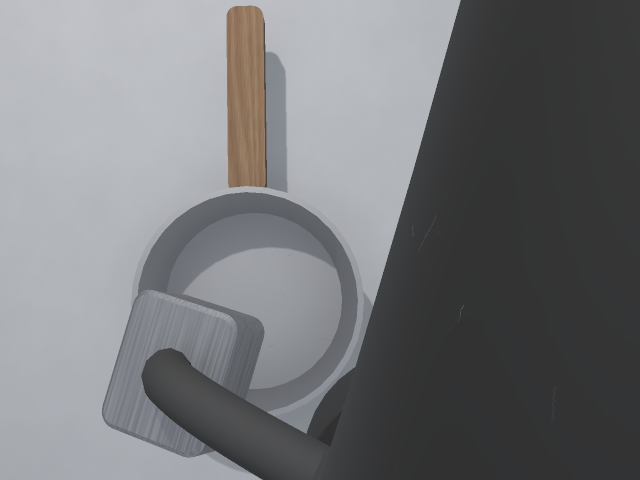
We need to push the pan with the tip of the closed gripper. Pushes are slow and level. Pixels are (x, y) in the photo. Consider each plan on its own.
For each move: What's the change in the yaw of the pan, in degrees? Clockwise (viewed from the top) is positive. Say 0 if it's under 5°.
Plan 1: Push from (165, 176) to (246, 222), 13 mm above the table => 14
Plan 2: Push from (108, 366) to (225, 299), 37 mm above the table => 0
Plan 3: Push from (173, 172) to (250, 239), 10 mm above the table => 6
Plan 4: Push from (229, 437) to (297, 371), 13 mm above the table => -27
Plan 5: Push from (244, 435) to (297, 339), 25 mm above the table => -24
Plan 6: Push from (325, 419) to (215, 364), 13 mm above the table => 34
